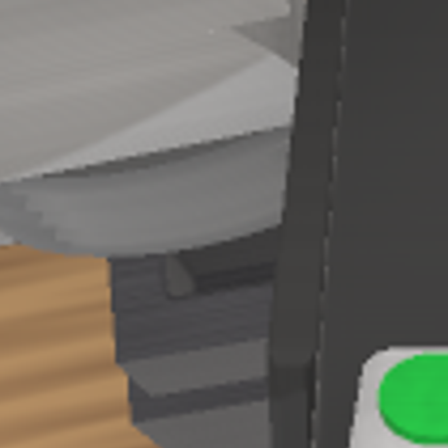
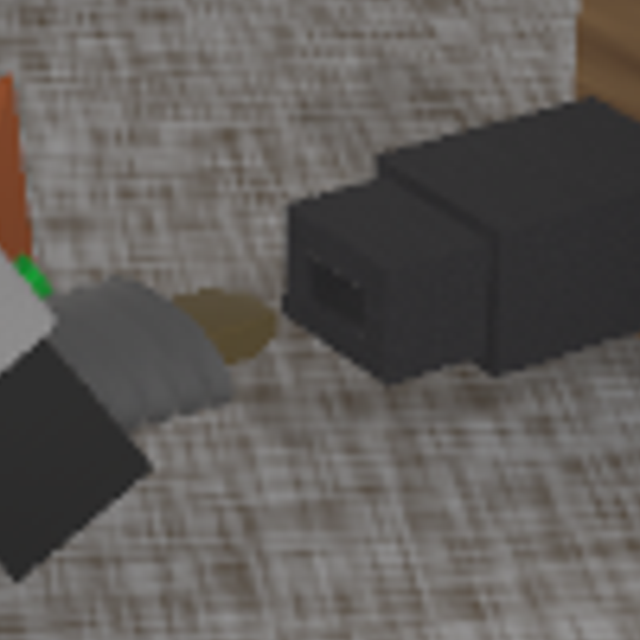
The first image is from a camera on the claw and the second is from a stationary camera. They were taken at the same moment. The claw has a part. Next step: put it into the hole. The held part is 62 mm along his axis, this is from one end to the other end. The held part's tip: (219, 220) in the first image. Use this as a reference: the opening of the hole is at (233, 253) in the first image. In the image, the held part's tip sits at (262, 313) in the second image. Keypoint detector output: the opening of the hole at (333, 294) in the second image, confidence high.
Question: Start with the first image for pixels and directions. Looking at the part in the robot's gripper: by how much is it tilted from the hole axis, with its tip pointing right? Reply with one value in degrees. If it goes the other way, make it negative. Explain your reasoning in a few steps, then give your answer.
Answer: Tip at (219, 220)
30 mm back along its center line: (141, 93)
If it were straight, that would be at (135, 91)
The difference has a component of 5.6 px right
At about 15.64 px/mm, that's 5.6 / 15.64 = 0.4 mm
Its tail end leans asin(0.4 / 30) = 1° that way, so its tip points left
Final answer: -1

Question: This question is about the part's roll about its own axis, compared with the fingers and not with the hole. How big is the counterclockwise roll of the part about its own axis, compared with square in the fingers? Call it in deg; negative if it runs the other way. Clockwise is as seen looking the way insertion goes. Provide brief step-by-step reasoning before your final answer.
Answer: Across its tip, its midline runs from (177, 228) to (261, 211)
Square in the fingers, that would run from (177, 221) to (262, 219)
So it's rolled about 11° counterclockwise
Final answer: 11

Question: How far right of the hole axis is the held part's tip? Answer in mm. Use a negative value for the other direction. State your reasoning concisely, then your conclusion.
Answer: Tip at (219, 220), hole at (233, 253)
Gap along the axis ≈ 9.3 mm
Pushed straight in, it lands at (239, 251)
Its miss has a component of 6.6 px right
Scale that way ≈ 12.13 px/mm
Offset = 6.6 / 12.13 = 0.5 mm
Final answer: 0.5

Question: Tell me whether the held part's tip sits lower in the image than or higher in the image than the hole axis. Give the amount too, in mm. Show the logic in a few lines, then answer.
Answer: Tip at (219, 220), hole at (233, 253)
Gap along the axis ≈ 9.3 mm
Pushed straight in, it lands at (239, 251)
Its miss has a component of 1.9 px up in the image
Scale that way ≈ 12.01 px/mm
Offset = 1.9 / 12.01 = 0.2 mm
Final answer: higher, 0.2 mm
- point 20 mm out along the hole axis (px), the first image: (186, 182)
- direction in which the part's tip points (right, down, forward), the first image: [0.06, 0.44, 0.89]
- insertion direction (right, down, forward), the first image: [0.07, 0.45, 0.89]
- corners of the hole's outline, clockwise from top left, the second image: (305, 256), (362, 293), (361, 334), (304, 295)
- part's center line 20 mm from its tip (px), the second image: (108, 356)
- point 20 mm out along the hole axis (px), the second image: (184, 338)
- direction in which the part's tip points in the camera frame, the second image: [0.80, -0.17, 0.58]
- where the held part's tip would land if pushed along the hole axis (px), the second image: (330, 293)

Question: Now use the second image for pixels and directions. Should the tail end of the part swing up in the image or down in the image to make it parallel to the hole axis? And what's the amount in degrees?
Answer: down, 1 degree
